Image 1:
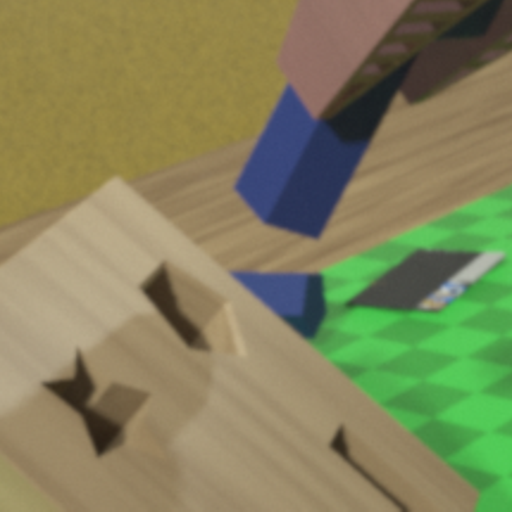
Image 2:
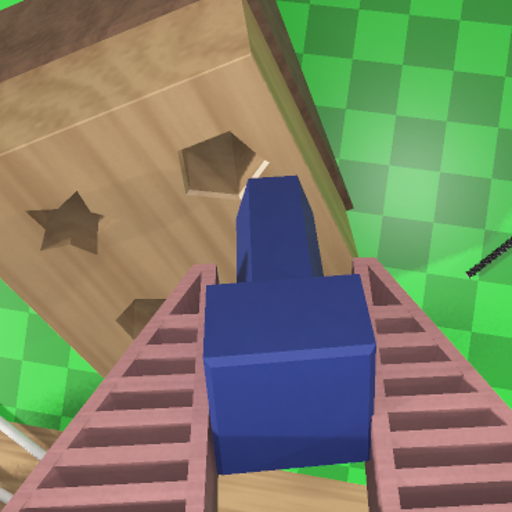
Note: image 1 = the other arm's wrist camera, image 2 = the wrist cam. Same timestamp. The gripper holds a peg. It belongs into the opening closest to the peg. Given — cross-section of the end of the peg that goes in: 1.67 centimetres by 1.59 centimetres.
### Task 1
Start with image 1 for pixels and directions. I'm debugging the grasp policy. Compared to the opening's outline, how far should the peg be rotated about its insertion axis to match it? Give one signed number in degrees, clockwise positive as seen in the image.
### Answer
-20°
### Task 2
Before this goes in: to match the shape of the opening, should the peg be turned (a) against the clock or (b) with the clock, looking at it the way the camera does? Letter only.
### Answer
a
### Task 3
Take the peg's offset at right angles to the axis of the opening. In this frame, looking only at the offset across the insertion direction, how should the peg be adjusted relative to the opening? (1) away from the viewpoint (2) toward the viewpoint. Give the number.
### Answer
2
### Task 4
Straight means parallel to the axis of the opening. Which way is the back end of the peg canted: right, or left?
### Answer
It's canted left.
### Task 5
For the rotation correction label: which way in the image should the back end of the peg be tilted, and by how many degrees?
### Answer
Right, 11°
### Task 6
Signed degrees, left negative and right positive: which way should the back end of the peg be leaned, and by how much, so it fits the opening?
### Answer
+11°
